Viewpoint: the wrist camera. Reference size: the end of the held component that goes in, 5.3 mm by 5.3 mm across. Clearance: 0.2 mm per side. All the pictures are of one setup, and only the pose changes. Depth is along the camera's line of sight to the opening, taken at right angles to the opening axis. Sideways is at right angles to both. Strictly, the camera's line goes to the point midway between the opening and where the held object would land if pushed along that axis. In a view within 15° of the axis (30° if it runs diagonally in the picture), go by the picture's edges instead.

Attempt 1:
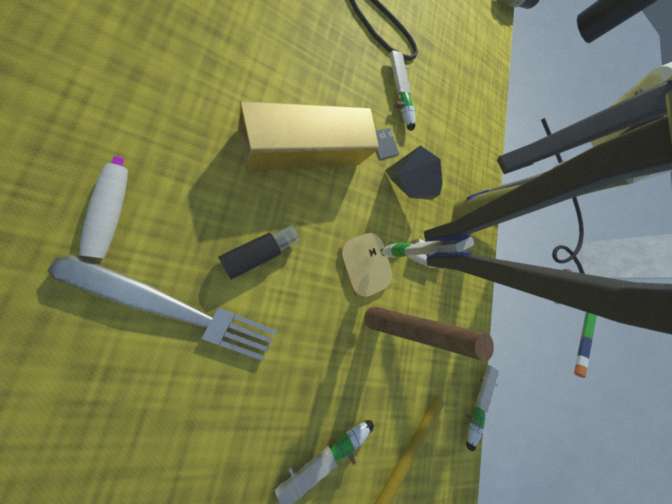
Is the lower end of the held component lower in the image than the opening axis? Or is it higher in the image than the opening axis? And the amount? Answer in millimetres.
Lower, 0.8 mm
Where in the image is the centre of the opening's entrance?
(372, 252)
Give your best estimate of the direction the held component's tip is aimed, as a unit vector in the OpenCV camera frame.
[-0.37, 0.06, 0.93]

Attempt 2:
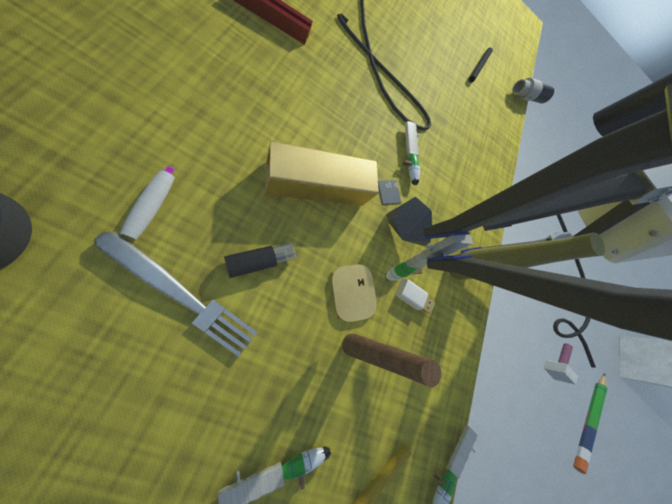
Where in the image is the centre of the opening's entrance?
(361, 282)
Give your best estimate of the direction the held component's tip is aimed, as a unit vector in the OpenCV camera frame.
[-0.33, 0.37, 0.87]

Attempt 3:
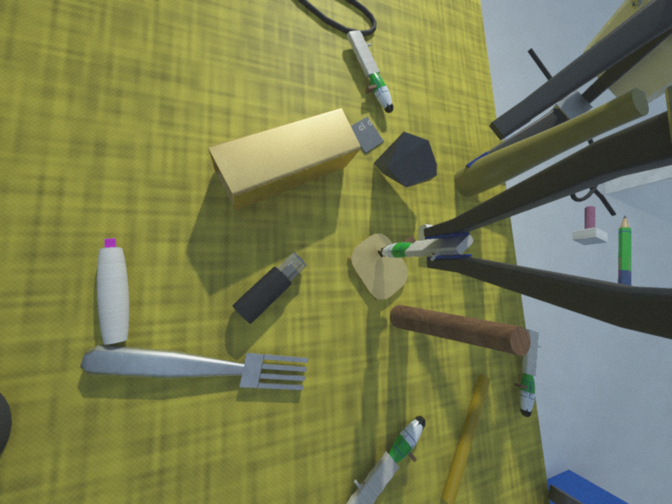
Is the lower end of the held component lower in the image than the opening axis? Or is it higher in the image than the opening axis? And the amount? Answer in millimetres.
Higher, 0.6 mm
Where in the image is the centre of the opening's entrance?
(382, 252)
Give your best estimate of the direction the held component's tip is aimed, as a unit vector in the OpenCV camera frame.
[-0.37, 0.06, 0.93]

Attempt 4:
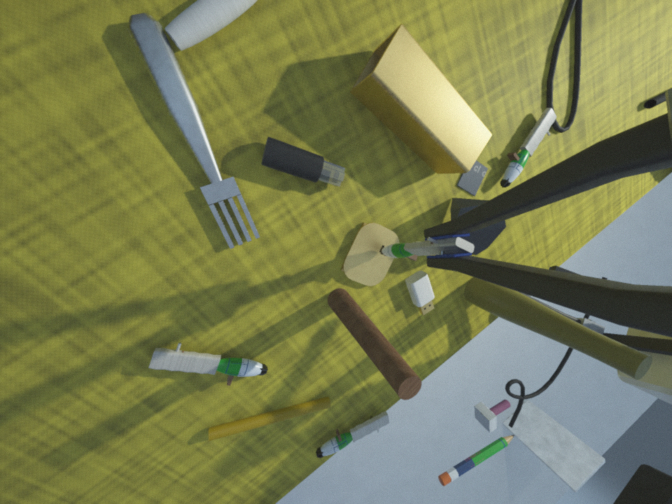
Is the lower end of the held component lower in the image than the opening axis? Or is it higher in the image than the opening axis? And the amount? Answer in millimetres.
Lower, 1.9 mm
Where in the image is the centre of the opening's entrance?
(383, 249)
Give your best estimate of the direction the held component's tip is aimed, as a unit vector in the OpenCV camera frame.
[-0.37, 0.06, 0.93]

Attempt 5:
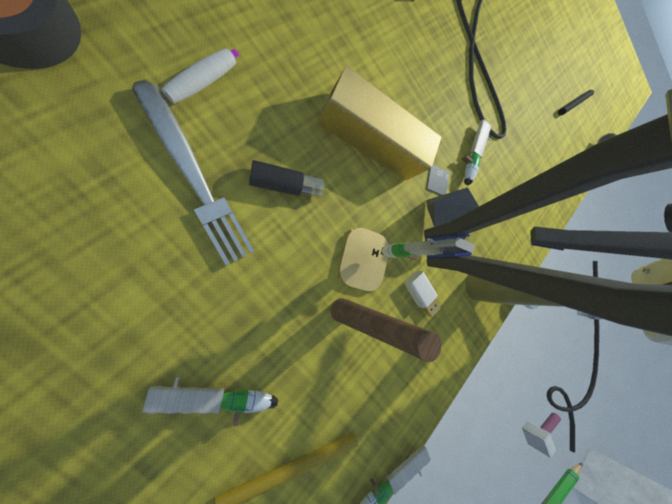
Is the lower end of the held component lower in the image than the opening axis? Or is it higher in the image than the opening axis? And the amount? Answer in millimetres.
0.0 mm
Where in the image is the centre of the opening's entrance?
(375, 252)
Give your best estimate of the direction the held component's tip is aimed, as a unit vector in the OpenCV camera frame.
[-0.37, 0.06, 0.93]

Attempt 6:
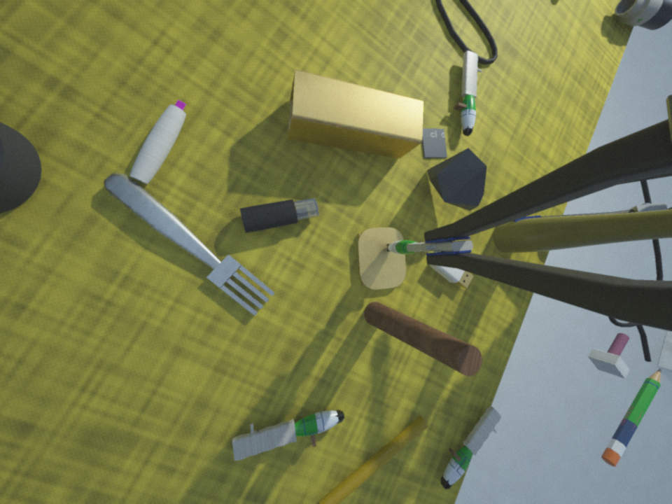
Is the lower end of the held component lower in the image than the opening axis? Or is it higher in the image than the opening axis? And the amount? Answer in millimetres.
0.0 mm
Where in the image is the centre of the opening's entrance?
(390, 247)
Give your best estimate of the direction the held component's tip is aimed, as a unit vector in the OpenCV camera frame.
[-0.27, 0.01, 0.96]

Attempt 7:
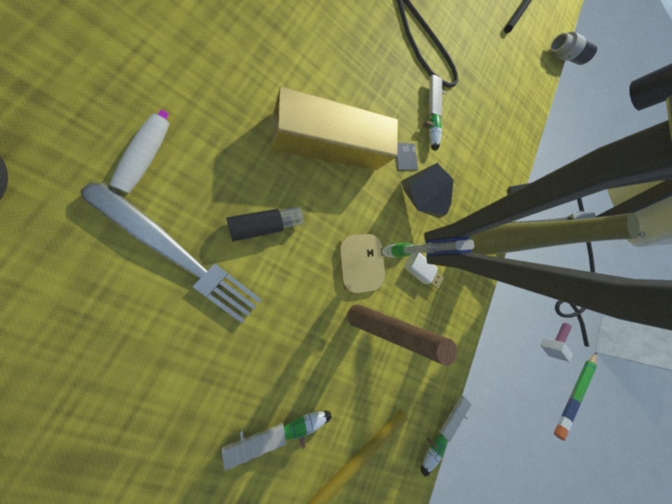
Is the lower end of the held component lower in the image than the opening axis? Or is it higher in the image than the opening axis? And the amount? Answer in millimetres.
0.0 mm
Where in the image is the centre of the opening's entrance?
(370, 252)
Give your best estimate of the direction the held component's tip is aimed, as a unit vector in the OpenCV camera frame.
[-0.37, 0.06, 0.93]

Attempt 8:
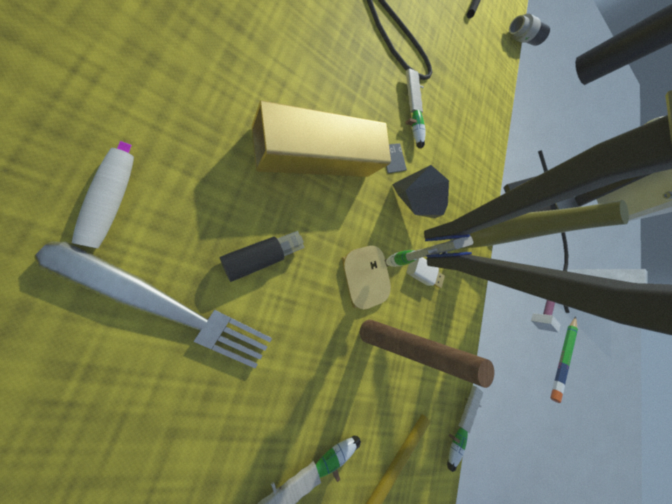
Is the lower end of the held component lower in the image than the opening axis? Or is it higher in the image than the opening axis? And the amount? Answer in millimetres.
Higher, 1.4 mm
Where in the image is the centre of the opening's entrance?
(373, 265)
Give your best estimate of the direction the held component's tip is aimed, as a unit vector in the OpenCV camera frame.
[-0.31, 0.19, 0.93]
